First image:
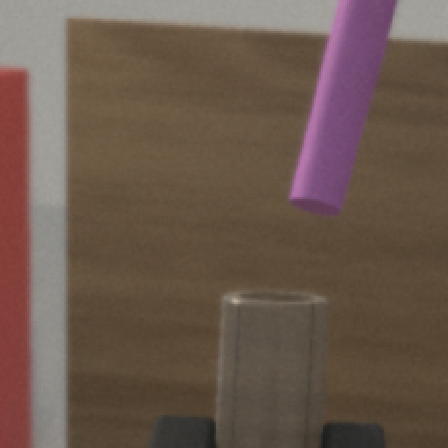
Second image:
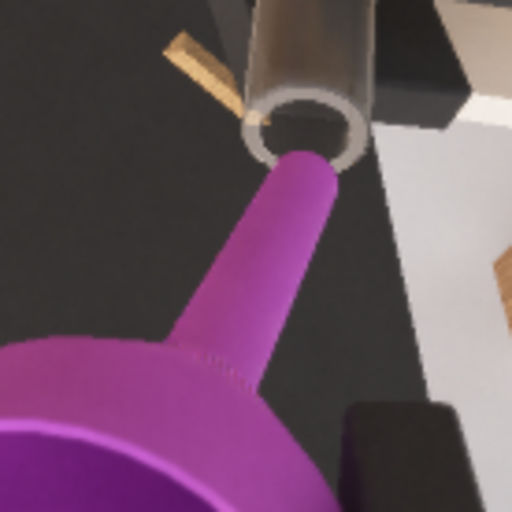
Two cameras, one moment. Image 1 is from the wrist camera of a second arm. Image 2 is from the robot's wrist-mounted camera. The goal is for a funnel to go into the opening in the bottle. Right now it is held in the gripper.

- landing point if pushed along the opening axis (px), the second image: (310, 101)
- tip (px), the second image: (304, 181)
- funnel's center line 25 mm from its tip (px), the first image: (357, 43)
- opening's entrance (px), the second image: (305, 133)

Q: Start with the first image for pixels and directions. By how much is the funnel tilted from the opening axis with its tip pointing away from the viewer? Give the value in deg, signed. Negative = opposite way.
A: -17

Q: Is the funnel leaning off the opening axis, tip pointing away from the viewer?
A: no

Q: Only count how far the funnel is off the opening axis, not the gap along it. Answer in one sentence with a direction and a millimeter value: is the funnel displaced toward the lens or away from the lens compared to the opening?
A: It is displaced 1.7 mm away from the lens.
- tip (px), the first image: (314, 206)
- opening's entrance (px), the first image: (276, 297)
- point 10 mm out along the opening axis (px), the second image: (300, 198)

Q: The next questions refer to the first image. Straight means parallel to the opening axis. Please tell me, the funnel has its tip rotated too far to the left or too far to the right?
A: Too far to the left.

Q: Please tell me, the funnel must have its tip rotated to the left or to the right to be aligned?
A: To the right.

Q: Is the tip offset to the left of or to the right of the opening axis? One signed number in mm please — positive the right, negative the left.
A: +4.5

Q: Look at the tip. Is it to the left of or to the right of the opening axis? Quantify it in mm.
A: right, 4.5 mm
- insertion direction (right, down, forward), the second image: [0.08, -0.61, 0.79]
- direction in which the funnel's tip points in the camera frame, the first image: [-0.23, 0.92, -0.30]
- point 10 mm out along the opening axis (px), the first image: (280, 221)
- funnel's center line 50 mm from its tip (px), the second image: (157, 469)
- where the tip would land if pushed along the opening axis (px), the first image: (310, 297)

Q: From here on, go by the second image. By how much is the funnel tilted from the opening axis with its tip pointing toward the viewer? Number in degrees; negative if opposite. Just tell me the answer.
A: -18

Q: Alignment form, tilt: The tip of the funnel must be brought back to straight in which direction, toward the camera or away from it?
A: The tip must be brought back 18° toward the camera.
